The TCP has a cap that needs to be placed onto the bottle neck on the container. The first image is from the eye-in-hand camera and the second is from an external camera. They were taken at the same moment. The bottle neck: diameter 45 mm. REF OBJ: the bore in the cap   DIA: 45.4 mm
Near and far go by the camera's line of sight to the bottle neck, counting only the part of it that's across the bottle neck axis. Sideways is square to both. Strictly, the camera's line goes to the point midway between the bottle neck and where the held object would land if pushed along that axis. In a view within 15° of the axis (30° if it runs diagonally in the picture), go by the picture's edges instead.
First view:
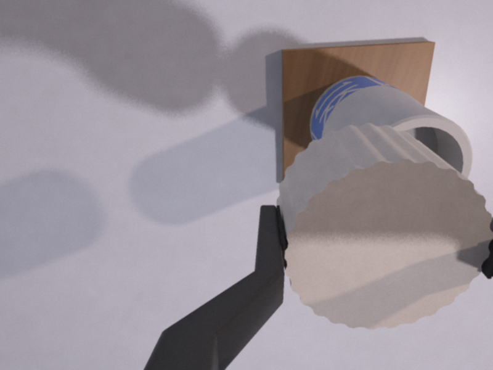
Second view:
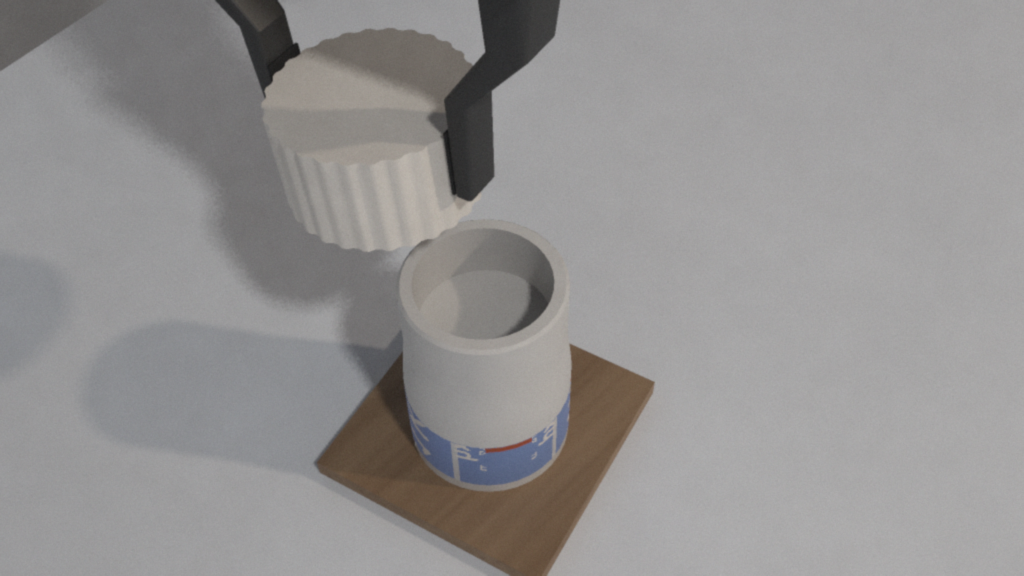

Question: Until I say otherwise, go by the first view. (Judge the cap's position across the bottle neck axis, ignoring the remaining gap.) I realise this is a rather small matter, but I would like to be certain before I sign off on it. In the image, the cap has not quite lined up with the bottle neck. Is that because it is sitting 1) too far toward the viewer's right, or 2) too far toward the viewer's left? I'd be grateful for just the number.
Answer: 2

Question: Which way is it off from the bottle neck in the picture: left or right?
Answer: Left

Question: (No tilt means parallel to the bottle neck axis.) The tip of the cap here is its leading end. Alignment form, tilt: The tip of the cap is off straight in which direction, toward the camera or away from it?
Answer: The tip is off straight by 3° away from the camera.

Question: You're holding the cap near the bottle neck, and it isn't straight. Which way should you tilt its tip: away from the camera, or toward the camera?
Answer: toward

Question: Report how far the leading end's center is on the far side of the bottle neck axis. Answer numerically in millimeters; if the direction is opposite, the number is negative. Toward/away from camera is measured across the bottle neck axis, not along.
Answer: -21.2

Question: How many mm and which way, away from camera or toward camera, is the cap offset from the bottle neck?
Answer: 21.2 mm toward the camera.

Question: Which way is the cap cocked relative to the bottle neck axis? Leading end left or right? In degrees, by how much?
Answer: 2° right
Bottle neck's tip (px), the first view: (414, 174)
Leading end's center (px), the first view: (357, 201)
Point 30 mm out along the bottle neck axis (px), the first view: (461, 216)
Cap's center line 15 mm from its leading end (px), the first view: (371, 227)
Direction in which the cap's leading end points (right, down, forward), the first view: [0.00, -0.44, 0.90]
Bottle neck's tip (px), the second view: (482, 281)
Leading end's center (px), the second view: (387, 178)
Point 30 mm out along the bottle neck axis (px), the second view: (478, 201)
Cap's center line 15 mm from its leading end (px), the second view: (377, 133)
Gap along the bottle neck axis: 21.0 mm
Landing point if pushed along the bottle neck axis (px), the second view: (395, 233)
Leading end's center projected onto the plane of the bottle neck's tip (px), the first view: (337, 173)
